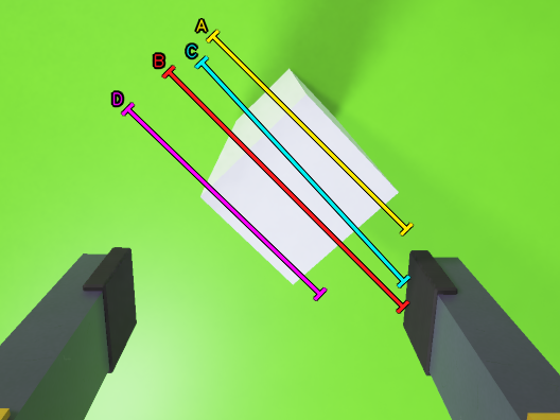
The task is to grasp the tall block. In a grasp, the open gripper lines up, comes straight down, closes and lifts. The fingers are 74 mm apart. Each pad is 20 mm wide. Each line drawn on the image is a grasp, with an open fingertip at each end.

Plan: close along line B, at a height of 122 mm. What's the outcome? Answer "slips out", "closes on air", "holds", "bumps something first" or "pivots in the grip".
closes on air
